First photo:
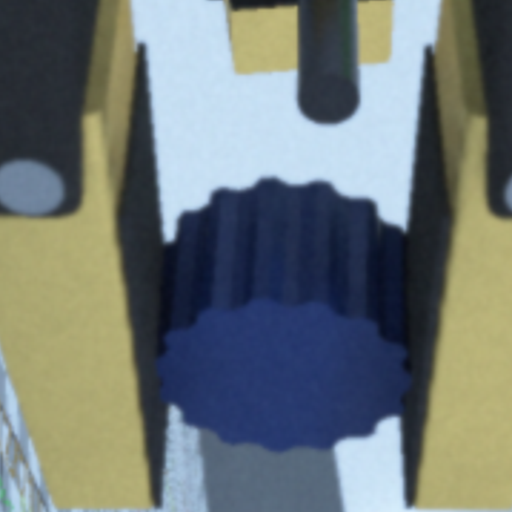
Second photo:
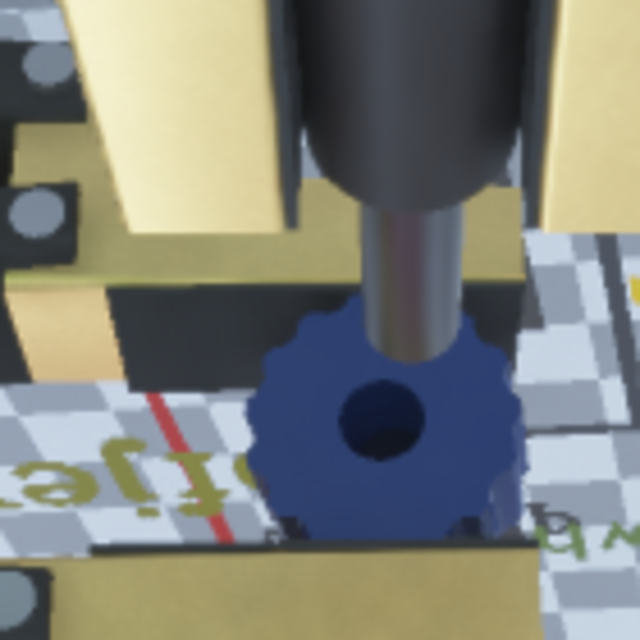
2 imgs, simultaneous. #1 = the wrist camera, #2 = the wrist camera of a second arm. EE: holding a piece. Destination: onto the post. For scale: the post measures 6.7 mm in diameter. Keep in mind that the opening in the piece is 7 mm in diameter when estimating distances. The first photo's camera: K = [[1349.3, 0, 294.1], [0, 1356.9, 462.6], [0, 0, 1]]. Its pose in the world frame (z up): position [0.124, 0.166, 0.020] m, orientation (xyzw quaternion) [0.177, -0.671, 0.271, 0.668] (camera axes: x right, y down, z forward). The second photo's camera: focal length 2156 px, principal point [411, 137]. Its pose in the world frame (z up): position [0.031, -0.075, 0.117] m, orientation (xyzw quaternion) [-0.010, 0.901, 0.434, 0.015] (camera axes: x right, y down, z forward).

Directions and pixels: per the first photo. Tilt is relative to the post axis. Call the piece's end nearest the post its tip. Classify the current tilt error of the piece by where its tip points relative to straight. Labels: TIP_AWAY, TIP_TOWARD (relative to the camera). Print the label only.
TIP_TOWARD
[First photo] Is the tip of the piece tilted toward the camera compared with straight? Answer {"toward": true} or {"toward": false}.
{"toward": true}
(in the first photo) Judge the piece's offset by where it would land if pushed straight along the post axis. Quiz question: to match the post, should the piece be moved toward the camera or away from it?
Away from it
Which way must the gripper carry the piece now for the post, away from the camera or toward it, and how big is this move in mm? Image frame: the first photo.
Away from the camera, 2 mm.
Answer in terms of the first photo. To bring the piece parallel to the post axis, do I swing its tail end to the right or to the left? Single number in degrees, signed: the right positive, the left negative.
+2
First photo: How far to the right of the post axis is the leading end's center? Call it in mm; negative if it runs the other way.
-4
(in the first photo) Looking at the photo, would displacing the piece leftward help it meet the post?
No
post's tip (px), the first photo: [328, 99]
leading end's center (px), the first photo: [288, 264]
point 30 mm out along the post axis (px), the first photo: [330, 310]
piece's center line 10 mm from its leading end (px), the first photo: [284, 352]
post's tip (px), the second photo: [411, 318]
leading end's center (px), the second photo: [381, 420]
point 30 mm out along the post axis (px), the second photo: [411, 480]
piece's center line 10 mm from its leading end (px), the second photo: [393, 463]
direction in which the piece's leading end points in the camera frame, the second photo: [-0.09, -0.49, -0.87]
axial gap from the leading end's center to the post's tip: 27 mm
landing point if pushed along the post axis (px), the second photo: [377, 269]
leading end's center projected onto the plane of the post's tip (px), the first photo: [291, 80]
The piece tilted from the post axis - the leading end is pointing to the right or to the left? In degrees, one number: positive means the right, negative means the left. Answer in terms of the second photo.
-5
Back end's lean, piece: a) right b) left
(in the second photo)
a
